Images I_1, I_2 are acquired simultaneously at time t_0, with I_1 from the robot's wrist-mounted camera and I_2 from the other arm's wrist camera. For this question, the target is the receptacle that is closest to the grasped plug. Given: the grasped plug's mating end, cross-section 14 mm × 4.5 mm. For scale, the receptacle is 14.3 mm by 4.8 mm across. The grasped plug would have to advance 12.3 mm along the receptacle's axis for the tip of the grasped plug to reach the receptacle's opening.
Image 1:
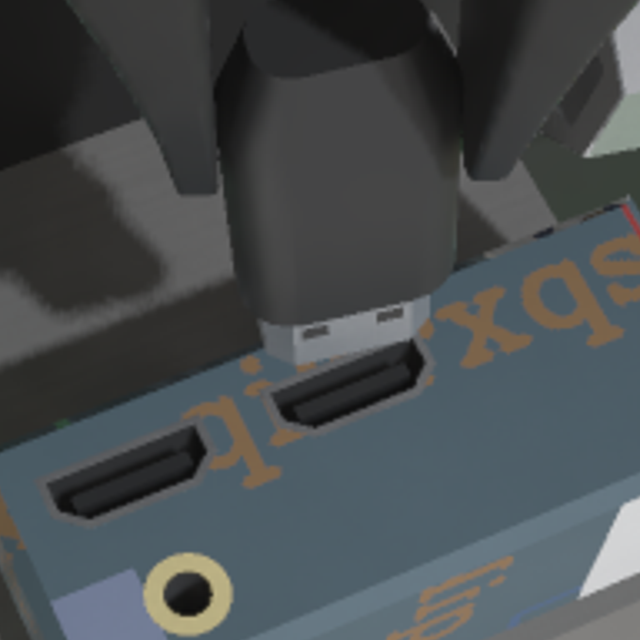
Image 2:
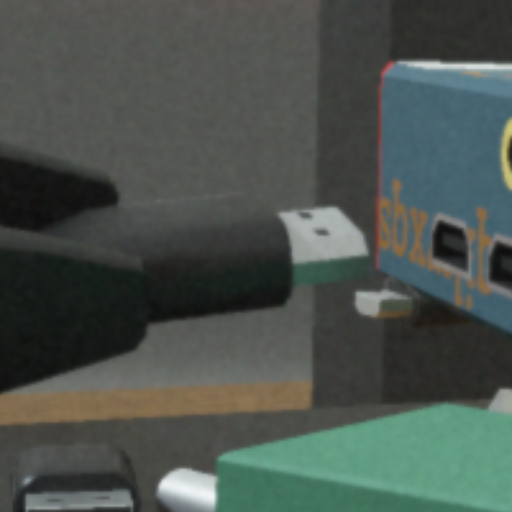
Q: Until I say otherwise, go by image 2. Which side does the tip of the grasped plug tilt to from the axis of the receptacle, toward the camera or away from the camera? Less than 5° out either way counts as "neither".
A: neither
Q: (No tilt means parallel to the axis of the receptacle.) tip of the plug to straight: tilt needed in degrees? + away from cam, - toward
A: -2°
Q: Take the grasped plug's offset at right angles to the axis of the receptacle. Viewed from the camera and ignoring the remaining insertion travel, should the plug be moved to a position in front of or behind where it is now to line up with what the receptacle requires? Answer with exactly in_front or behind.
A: behind
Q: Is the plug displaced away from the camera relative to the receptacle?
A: No
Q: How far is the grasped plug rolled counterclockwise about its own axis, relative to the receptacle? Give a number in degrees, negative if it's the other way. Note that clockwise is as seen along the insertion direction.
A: -12
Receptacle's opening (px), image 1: [353, 386]
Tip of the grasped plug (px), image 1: [346, 332]
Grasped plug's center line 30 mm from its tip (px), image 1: [336, 71]
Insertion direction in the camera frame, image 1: [-0.04, 0.32, 0.95]
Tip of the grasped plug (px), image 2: [350, 238]
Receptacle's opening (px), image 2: [450, 244]
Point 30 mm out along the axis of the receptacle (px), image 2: [188, 247]
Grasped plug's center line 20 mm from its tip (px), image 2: [172, 259]
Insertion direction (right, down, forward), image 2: [0.90, 0.00, 0.43]
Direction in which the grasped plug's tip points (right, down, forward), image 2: [0.88, -0.11, 0.46]
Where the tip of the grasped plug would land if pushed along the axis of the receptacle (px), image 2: [456, 237]
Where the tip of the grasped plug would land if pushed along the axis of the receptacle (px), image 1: [338, 404]
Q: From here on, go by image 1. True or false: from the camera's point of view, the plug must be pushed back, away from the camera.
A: True
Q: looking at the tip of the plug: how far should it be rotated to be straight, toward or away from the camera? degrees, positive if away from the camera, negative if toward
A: +3°
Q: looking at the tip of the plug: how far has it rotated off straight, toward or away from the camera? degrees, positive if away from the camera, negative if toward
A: -3°
